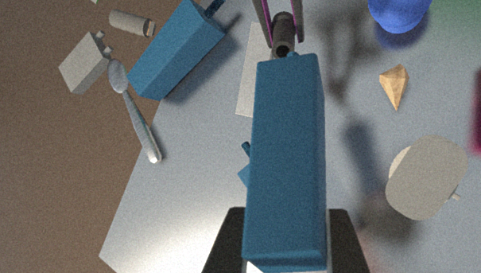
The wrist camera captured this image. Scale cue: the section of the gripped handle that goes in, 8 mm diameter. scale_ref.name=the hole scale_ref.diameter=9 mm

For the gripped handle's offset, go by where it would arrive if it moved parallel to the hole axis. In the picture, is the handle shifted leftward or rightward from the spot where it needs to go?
It's shifted rightward.

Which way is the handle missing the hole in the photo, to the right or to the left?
It's missing it to the right.

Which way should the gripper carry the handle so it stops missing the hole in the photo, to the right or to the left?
It should carry it to the left.

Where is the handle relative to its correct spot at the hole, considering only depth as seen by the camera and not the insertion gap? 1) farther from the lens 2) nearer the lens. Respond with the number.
2

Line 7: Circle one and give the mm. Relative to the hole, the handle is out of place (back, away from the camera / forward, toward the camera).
Forward, toward the camera, 1.2 mm

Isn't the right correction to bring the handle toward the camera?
No
